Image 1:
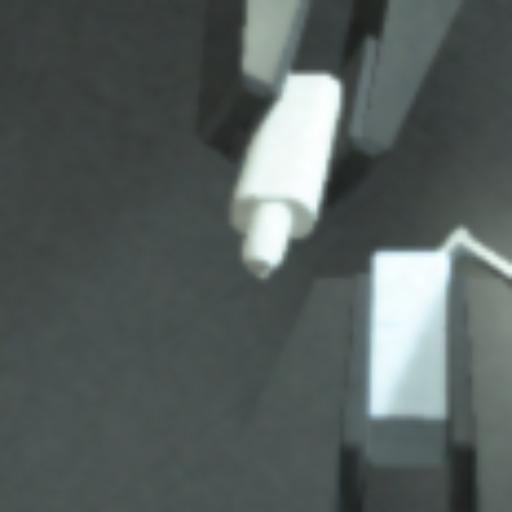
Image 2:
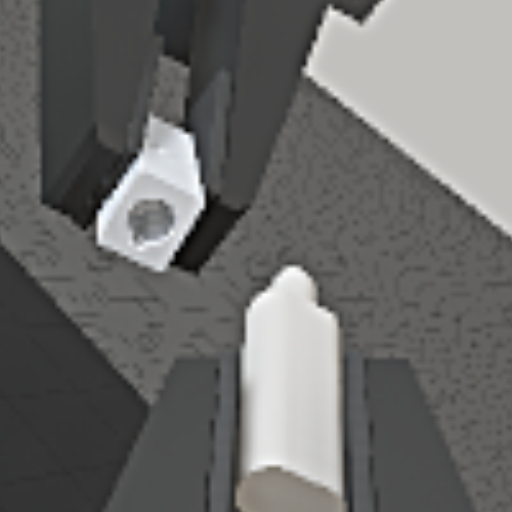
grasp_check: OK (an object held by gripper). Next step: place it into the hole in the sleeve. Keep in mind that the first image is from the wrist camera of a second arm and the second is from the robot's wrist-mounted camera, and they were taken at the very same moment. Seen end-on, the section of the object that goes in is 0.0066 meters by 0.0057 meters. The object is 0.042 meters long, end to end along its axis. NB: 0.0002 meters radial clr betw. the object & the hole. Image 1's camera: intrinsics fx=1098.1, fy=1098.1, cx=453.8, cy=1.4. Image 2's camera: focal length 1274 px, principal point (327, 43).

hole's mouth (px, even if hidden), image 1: (410, 279)
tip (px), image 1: (258, 266)
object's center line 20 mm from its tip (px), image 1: (283, 174)
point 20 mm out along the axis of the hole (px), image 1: (411, 170)
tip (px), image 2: (293, 277)
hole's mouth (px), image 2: (151, 221)
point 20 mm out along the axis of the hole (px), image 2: (157, 293)
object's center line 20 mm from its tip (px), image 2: (292, 371)
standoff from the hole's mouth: 0.8 mm
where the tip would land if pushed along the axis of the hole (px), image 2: (292, 274)
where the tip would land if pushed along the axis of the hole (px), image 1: (258, 270)
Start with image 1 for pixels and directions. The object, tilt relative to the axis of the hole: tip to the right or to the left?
left
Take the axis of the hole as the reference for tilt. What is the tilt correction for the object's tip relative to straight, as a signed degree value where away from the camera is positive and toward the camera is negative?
+10.4°
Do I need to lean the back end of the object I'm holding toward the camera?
Yes.
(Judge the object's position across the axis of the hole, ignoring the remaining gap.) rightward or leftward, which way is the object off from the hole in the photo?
leftward
